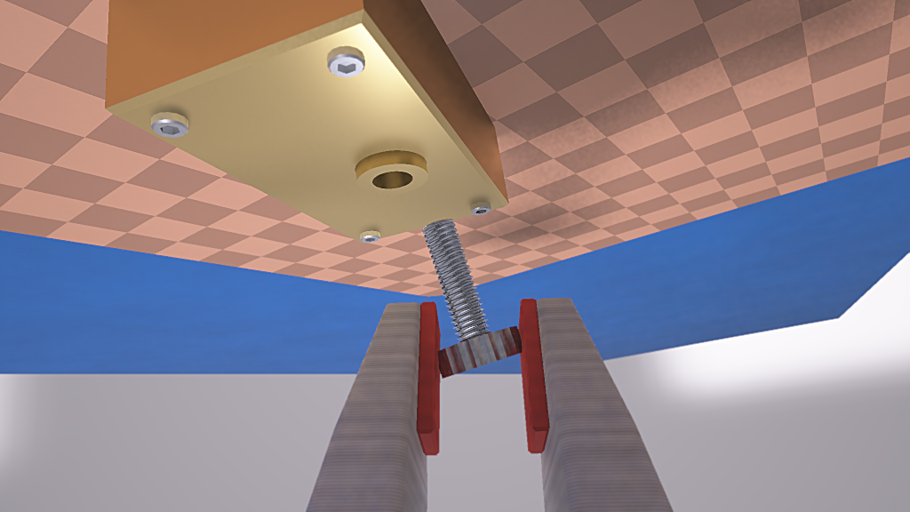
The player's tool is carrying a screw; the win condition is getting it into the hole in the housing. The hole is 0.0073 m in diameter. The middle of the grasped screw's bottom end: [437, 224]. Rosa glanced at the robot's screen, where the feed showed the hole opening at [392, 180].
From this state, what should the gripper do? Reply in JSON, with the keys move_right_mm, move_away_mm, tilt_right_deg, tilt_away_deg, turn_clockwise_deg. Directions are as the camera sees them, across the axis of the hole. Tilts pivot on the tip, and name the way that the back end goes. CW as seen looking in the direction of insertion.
{"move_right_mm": -6.8, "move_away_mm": 0.4, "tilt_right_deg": -10, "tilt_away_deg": -4, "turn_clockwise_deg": 0}
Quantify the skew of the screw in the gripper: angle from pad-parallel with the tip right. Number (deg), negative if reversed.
-16
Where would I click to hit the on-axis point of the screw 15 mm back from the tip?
[464, 307]
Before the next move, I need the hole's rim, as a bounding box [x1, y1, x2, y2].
[372, 171, 412, 188]
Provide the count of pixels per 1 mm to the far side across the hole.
2.4
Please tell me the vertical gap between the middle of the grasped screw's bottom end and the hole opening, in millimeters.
9.6 mm
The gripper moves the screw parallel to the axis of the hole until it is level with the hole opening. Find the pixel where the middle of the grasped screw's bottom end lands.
[430, 174]
